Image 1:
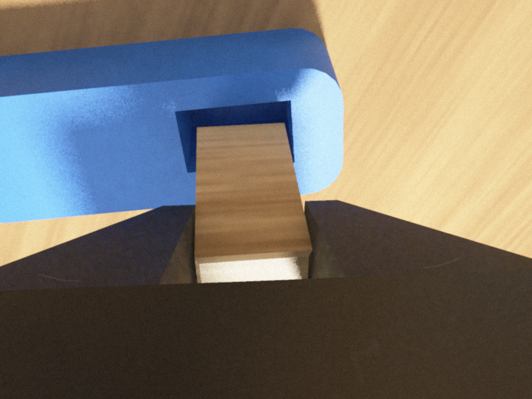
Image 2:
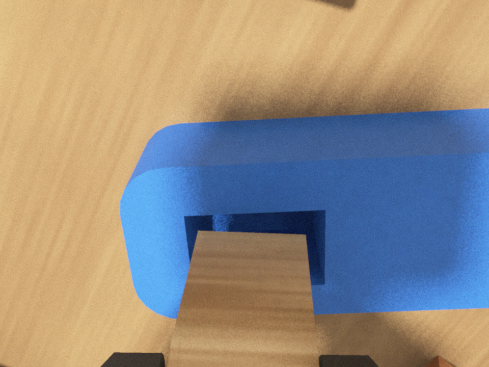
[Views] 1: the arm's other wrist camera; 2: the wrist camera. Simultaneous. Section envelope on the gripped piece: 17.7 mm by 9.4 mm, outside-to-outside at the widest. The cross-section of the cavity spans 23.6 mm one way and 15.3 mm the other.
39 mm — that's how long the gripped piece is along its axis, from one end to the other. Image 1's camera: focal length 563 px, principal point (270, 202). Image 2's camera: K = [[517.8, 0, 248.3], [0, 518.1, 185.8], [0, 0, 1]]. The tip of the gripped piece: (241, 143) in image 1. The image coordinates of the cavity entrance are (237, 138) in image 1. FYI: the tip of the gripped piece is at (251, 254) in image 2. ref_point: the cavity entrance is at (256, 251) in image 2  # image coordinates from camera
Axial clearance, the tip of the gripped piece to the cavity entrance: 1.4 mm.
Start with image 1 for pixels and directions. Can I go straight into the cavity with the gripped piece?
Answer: No. Twist the gripped piece 4.1° counterclockwise, as seen from its tail end. Then push it straight in.
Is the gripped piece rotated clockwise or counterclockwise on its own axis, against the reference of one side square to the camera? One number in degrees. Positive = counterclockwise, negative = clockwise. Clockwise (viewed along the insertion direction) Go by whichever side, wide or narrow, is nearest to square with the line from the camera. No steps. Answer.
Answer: -2.7
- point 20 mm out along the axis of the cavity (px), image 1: (238, 196)
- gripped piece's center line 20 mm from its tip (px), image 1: (247, 201)
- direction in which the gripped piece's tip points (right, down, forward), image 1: [-0.09, -0.61, 0.78]
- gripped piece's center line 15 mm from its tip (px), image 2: (247, 313)
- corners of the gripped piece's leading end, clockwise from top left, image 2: (202, 232), (301, 235), (298, 275), (203, 271)
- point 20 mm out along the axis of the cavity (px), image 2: (257, 333)
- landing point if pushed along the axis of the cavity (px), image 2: (251, 249)
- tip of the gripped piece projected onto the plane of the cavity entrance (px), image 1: (241, 139)
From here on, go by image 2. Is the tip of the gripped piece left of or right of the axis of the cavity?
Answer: left
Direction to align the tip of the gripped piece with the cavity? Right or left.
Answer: right
